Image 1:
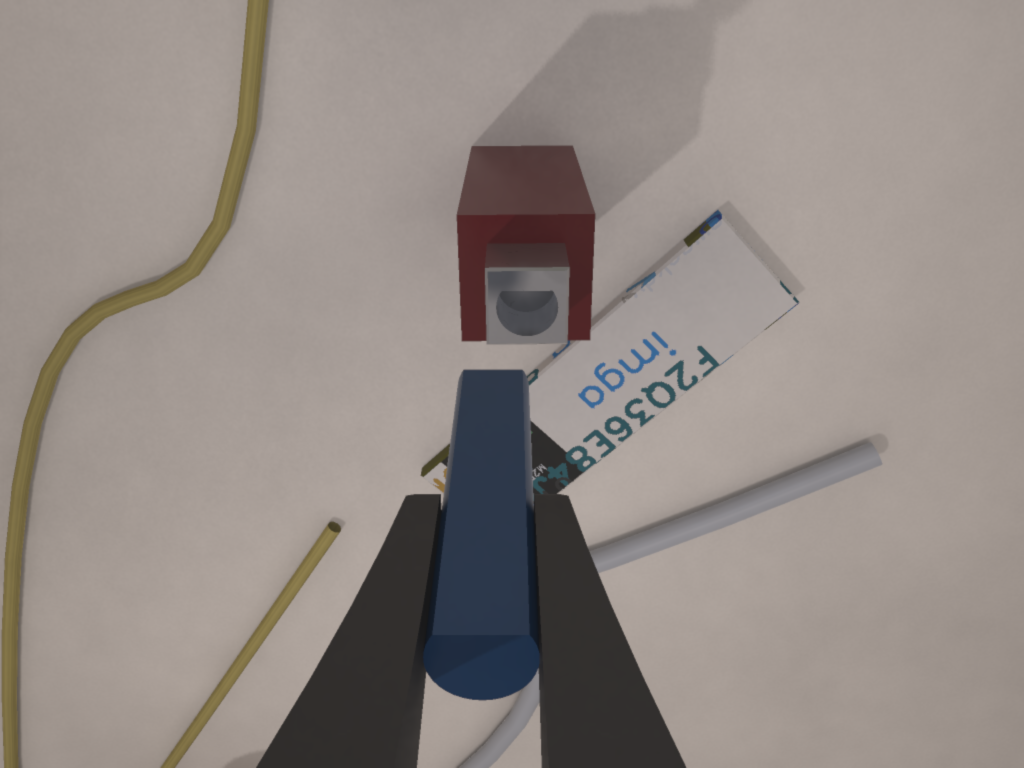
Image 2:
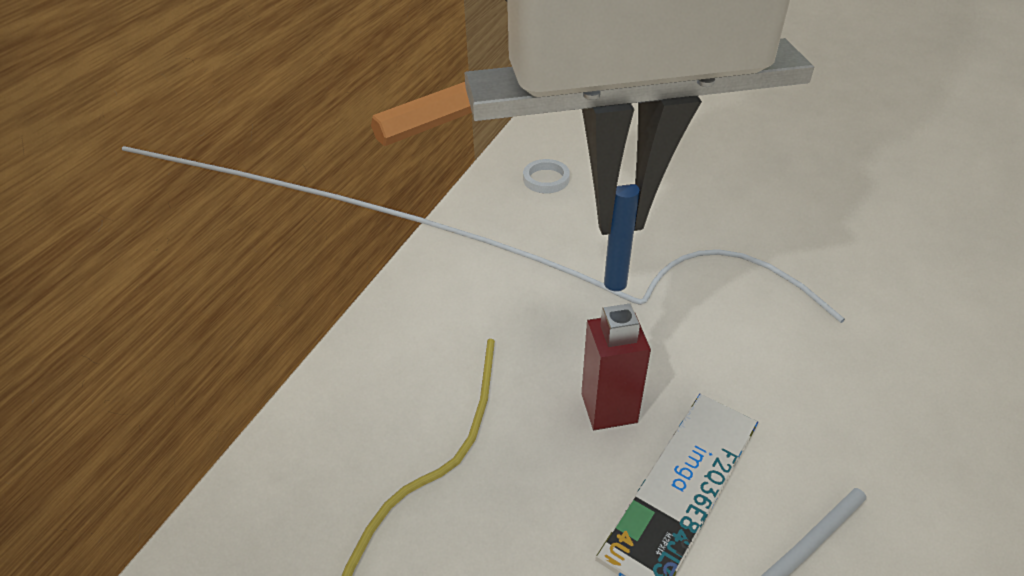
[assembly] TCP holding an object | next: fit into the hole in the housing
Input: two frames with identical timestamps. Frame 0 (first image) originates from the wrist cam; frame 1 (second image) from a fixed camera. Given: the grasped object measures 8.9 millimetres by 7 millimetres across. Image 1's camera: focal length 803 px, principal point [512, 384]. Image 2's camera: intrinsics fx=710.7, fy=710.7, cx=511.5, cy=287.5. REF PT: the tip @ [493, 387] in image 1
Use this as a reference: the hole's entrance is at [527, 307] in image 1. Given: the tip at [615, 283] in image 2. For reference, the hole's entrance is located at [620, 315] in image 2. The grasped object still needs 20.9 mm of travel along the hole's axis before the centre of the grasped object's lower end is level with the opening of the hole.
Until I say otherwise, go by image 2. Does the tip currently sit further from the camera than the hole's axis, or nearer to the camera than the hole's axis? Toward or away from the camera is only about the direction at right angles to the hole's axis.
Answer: Nearer
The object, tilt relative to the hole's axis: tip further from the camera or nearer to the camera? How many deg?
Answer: 0 degrees
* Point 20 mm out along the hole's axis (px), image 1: [529, 369]
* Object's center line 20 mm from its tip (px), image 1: [489, 479]
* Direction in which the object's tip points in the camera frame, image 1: [0.00, -0.47, 0.88]
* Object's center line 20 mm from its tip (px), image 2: [619, 243]
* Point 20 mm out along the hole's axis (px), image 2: [625, 279]
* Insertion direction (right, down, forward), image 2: [0.02, 0.71, 0.70]
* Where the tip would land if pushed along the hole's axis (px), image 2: [611, 320]
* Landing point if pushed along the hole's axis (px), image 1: [496, 321]
